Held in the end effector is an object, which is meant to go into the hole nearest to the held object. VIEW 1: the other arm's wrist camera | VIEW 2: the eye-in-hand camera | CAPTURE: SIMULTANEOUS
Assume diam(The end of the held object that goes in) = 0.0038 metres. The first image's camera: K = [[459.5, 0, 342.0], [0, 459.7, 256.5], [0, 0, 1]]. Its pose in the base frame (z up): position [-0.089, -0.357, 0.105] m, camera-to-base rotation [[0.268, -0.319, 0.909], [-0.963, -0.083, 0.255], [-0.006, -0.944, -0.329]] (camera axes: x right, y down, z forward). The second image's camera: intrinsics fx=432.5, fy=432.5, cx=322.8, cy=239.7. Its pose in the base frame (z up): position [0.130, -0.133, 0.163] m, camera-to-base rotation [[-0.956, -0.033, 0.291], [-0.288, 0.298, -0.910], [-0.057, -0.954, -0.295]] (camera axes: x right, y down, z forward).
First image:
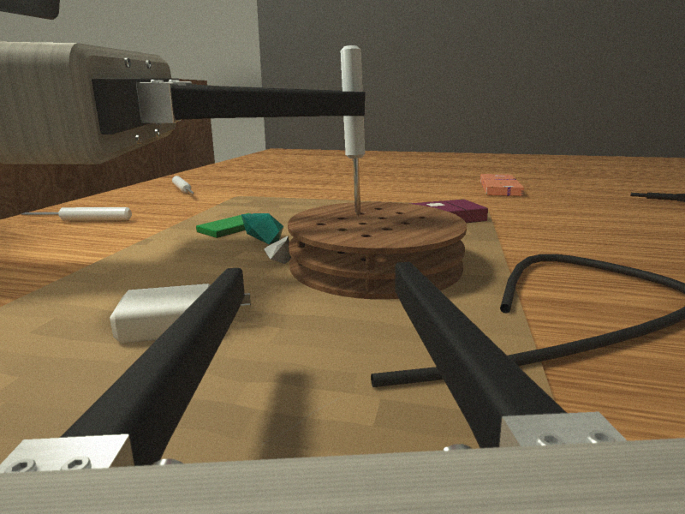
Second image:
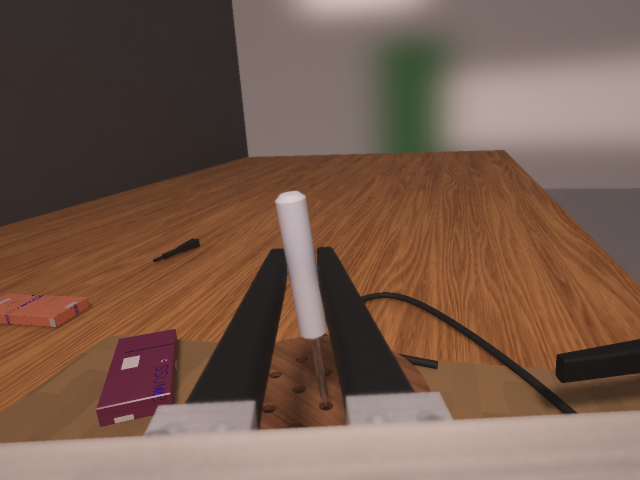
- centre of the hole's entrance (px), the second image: (326, 405)
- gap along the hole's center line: 3.0 mm
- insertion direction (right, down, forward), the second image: [0.06, 0.95, 0.29]
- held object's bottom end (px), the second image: (325, 405)
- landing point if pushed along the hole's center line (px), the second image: (326, 410)
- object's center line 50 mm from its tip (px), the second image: (309, 309)
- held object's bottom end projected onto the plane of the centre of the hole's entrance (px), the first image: (358, 223)
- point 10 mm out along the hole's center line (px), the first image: (364, 207)
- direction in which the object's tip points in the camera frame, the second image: [0.14, 0.93, 0.33]

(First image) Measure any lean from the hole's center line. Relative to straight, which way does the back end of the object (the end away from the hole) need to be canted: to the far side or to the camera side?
Camera side

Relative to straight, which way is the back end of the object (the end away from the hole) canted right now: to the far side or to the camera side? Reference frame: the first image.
Far side
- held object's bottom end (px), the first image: (358, 218)

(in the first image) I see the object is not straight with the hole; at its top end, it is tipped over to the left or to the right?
It is tipped to the left.

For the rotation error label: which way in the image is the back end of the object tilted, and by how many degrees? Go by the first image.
Left, 3°

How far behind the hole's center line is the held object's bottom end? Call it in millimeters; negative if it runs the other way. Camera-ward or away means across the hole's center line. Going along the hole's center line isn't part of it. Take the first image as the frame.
-0.3
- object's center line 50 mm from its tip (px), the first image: (354, 136)
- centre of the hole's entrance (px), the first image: (364, 223)

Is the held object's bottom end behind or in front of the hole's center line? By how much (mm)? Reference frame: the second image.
in front, 3.7 mm

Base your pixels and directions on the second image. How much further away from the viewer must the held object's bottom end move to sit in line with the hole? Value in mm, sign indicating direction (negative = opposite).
3.7
